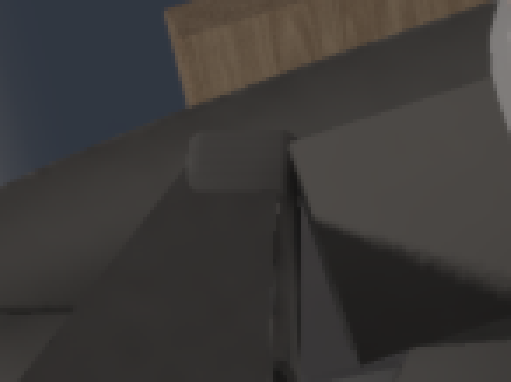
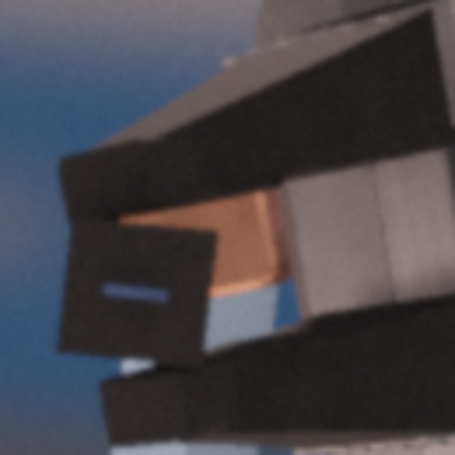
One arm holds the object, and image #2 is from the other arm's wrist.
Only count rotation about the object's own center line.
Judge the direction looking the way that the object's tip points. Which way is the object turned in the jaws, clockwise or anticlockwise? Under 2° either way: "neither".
Anticlockwise

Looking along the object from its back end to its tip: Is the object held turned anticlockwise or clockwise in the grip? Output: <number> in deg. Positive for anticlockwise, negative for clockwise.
17
